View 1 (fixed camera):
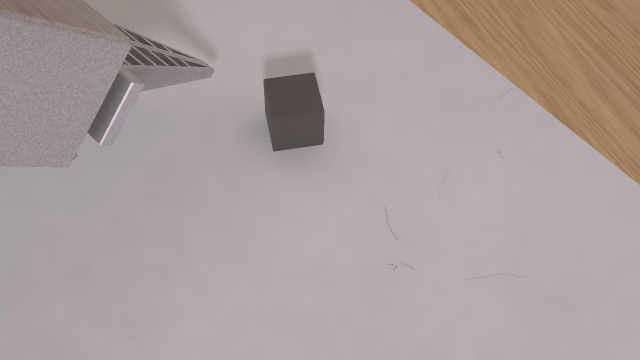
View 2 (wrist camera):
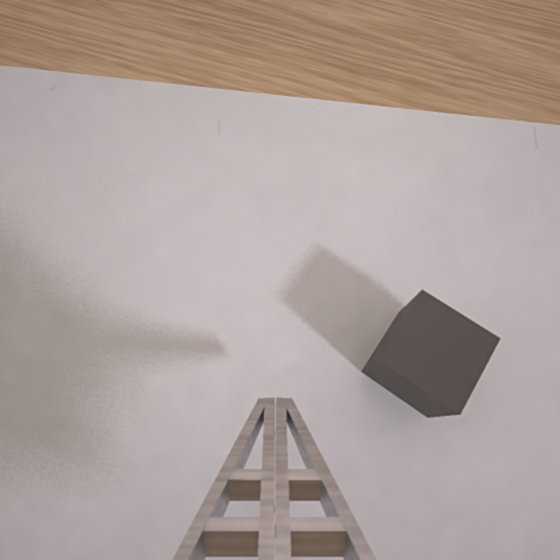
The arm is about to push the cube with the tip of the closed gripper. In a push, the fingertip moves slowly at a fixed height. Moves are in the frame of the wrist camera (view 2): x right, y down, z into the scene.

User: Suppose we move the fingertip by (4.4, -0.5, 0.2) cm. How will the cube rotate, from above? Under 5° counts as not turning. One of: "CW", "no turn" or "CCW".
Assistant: CCW
